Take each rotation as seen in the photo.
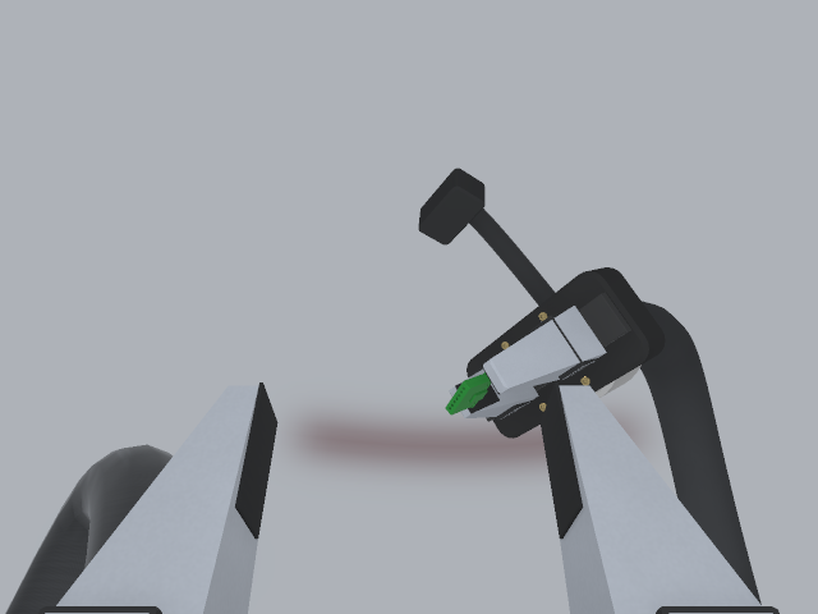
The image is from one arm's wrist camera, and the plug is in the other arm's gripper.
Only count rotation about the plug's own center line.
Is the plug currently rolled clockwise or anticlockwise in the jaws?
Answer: anticlockwise
